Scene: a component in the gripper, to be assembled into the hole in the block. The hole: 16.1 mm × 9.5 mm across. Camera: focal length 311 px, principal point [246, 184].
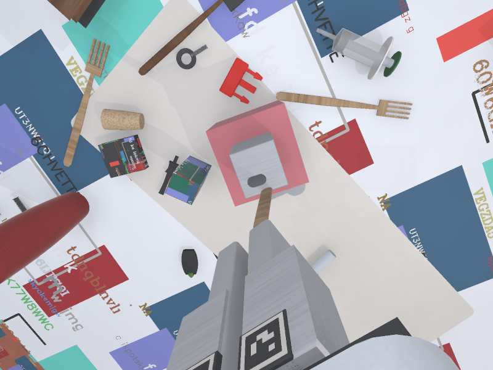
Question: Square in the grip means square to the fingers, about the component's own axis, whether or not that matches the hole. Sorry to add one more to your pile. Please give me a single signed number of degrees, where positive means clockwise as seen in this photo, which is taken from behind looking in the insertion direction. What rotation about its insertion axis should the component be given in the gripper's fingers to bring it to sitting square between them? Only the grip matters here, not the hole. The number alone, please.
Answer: -14.5

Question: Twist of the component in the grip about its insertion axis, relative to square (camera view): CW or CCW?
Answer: CW

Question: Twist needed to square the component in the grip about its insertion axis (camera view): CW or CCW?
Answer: CCW

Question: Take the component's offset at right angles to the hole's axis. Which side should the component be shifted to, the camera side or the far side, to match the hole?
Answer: The camera side, 7.2 mm.

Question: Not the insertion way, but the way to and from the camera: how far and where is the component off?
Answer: 7.2 mm too far from the camera

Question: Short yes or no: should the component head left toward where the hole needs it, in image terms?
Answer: Yes

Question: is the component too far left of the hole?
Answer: no

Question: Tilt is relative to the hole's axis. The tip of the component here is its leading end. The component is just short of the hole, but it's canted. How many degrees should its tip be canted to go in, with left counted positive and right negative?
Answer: +6.1°

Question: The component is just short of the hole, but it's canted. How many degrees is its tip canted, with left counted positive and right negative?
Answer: -6.1°

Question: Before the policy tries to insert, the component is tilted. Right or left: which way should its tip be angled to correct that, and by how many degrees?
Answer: Left, 6.1 degrees

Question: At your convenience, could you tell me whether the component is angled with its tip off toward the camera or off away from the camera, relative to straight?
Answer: Toward

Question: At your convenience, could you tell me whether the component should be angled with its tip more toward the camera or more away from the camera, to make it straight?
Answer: Away

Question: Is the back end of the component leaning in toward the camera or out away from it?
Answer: away
